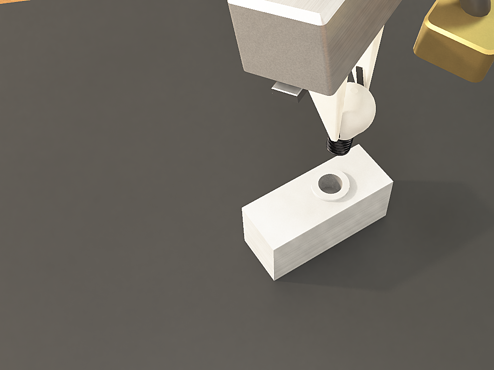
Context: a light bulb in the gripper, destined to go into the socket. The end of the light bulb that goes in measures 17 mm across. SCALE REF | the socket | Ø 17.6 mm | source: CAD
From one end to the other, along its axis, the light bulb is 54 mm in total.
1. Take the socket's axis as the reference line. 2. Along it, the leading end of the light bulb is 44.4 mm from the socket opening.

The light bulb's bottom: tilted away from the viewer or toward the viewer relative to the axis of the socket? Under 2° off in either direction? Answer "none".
toward
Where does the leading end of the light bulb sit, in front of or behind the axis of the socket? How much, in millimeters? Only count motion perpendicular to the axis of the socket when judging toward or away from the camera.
0.2 mm in front
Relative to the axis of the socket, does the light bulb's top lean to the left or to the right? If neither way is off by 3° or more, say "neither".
right
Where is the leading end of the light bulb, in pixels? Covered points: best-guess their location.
[337, 146]
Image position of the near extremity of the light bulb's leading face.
[337, 155]
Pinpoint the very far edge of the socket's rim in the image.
[331, 173]
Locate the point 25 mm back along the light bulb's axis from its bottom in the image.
[345, 122]
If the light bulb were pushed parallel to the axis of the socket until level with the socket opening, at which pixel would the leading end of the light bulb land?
[334, 184]
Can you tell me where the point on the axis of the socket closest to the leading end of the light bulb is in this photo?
[334, 146]
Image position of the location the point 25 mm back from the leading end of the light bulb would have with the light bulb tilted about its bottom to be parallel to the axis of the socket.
[340, 123]
